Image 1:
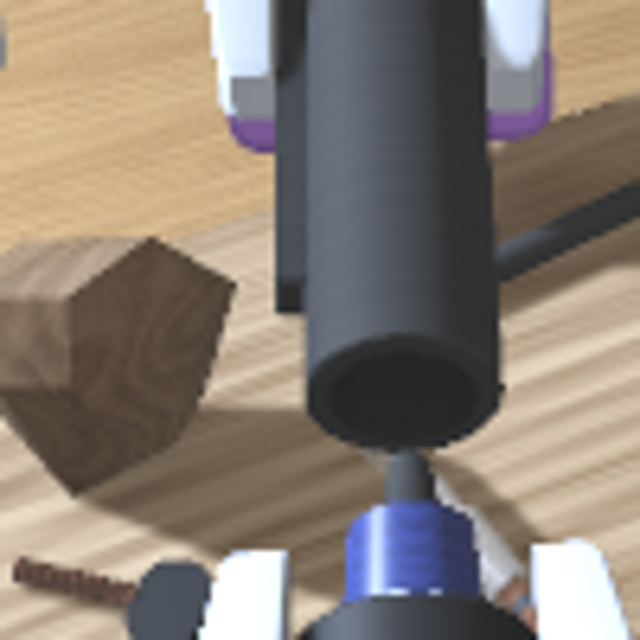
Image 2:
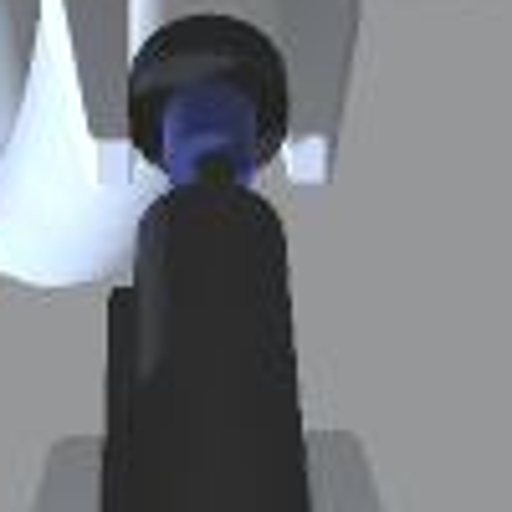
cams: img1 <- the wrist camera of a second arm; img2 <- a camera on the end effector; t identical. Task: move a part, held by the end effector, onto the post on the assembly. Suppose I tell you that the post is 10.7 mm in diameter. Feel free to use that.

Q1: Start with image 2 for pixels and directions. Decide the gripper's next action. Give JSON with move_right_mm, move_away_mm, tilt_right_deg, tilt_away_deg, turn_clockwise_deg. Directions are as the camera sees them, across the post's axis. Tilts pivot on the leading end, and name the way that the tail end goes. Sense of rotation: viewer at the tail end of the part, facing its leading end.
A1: {"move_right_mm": 0.3, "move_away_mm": 0.1, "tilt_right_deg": 0, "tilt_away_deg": 0, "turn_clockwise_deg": 0}
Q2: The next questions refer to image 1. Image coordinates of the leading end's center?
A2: (403, 398)
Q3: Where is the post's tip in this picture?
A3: (409, 463)
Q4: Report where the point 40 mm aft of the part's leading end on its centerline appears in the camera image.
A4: (393, 30)
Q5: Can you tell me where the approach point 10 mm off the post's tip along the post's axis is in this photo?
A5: (406, 359)
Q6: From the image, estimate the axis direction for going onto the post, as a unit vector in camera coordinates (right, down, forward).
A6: [0.03, 0.82, -0.57]
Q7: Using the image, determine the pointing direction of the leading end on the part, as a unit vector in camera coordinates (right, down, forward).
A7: [0.03, 0.82, -0.57]
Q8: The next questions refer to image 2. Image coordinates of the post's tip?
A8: (212, 205)
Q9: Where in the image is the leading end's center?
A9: (210, 240)
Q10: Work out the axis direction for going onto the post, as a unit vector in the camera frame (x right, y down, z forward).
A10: [-0.04, -0.63, 0.78]
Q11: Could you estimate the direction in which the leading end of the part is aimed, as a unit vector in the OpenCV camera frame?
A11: [-0.04, -0.63, 0.78]
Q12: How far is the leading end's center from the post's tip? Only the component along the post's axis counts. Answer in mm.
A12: 6.3 mm
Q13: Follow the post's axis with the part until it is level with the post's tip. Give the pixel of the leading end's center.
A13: (209, 205)
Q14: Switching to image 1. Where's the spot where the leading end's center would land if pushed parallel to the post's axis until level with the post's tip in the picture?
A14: (405, 464)
